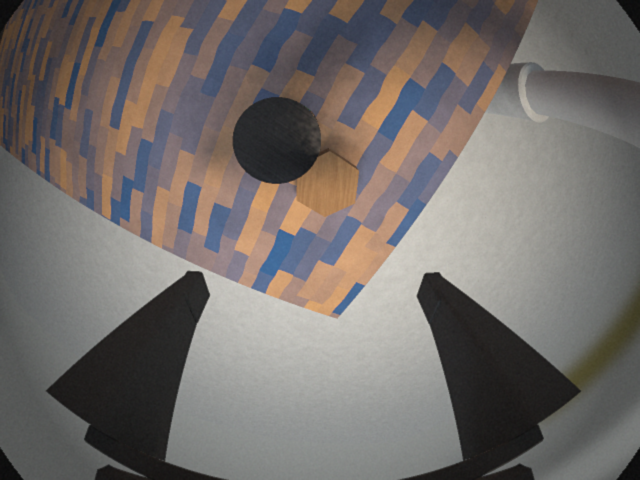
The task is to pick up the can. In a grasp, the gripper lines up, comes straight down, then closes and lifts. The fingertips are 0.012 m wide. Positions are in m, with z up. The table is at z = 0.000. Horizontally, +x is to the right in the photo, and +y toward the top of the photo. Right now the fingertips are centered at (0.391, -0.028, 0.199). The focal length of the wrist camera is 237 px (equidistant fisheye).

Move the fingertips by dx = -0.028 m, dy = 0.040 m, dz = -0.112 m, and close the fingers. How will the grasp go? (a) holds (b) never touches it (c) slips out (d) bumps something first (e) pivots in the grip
a
